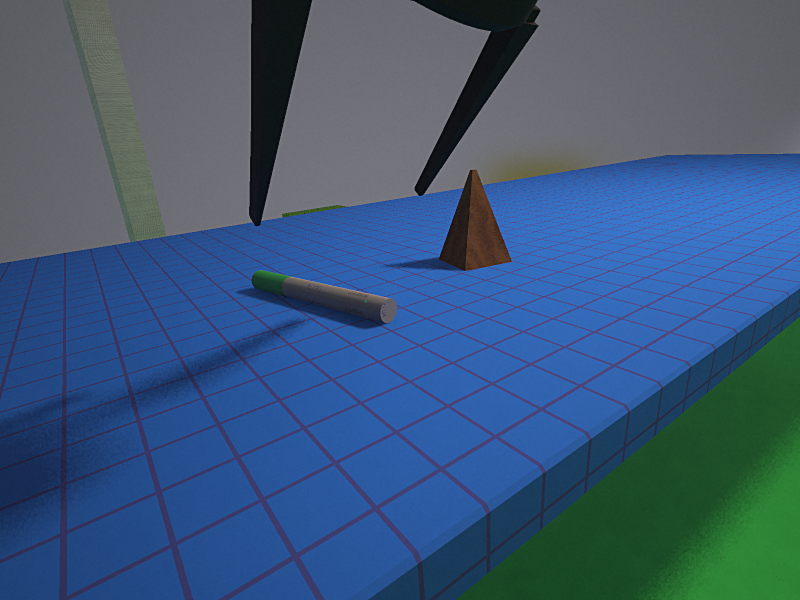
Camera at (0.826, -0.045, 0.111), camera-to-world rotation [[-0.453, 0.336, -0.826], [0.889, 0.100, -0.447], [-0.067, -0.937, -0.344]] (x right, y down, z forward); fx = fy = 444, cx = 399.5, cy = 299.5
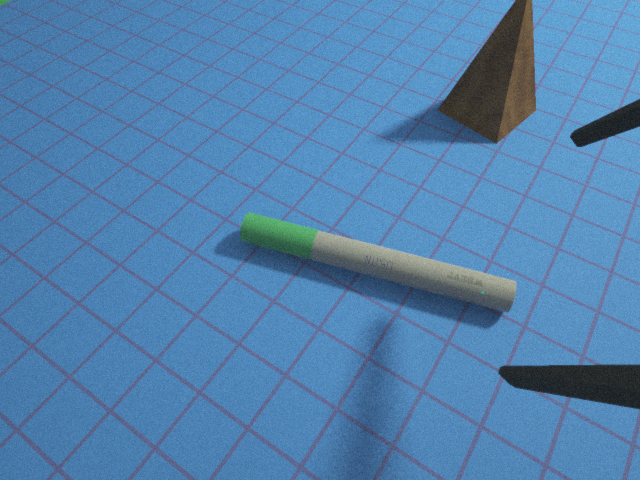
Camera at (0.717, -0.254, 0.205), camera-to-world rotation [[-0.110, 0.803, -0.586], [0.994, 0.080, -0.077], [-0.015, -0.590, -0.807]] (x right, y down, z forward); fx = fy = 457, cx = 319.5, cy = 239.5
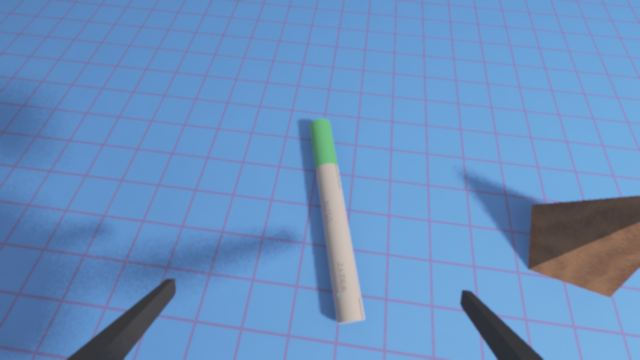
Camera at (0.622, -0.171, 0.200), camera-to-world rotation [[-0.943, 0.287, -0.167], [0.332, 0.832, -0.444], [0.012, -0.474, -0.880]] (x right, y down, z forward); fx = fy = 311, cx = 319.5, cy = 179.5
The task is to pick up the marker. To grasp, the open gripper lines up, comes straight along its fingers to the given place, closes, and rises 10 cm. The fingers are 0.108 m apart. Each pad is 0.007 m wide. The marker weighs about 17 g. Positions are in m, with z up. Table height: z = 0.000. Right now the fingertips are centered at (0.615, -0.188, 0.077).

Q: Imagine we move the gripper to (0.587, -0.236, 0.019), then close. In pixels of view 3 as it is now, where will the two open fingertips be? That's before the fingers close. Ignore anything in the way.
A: (249, 210) and (422, 217)

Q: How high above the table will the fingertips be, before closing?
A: 0.019 m

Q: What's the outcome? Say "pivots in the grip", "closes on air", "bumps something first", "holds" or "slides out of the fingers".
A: closes on air

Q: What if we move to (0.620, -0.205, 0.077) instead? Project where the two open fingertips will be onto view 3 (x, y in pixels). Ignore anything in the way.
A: (159, 248) and (429, 258)

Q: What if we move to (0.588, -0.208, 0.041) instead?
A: (252, 242) and (459, 250)

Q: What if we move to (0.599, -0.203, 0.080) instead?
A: (210, 233) and (481, 244)

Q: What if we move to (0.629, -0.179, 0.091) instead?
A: (118, 319) and (459, 333)
